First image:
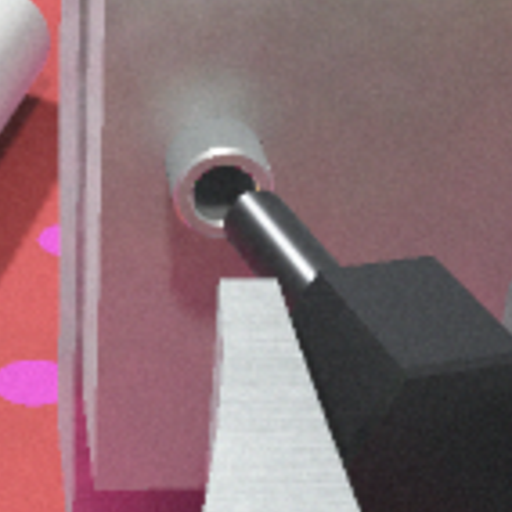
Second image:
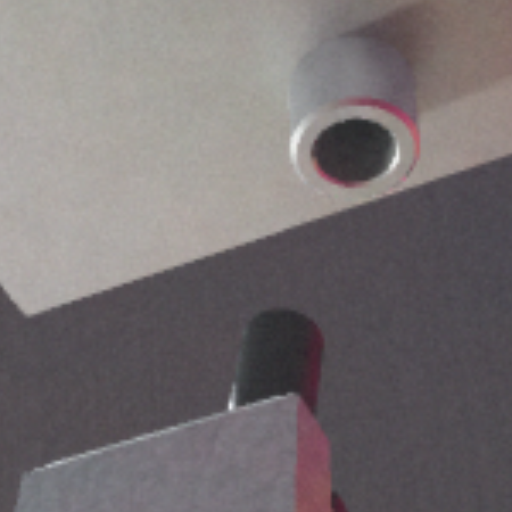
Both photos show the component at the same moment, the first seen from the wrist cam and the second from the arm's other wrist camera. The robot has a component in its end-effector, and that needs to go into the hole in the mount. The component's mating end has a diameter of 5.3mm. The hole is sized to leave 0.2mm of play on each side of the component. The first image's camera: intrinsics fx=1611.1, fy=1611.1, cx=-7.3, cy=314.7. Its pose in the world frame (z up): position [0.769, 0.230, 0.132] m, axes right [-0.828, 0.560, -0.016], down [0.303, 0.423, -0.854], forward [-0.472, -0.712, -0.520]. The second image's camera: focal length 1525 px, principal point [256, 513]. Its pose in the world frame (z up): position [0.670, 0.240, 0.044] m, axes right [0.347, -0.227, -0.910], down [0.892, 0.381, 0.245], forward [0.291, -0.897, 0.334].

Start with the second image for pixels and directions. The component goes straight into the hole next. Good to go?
No. Tilt the component's back end 6 degrees right and 10 degrees away from the camera, pivoting on its tip. Move the component 0.52 cm right and 0.22 cm toward the camera. Then slide it straight in.
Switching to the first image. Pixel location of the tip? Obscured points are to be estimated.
[252, 217]
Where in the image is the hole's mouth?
[224, 195]
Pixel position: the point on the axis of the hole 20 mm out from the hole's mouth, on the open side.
[260, 312]
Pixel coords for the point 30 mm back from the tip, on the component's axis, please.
[421, 421]
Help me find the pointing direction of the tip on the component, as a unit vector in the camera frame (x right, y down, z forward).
[-0.22, -0.48, 0.85]
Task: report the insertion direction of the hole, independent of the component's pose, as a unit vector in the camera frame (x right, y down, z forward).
[-0.02, -0.52, 0.85]
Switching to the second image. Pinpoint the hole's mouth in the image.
[355, 153]
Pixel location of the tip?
[283, 337]
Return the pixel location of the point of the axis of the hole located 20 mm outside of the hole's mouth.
[367, 371]
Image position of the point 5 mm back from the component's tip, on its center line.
[276, 385]
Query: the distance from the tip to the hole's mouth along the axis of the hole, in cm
1.49 cm
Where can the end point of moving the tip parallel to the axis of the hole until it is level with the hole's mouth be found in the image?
[281, 181]
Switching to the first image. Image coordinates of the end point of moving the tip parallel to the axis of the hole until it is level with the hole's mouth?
[226, 137]
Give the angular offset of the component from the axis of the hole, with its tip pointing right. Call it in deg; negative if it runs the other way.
-12
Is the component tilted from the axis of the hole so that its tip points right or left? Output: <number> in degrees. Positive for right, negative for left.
-12
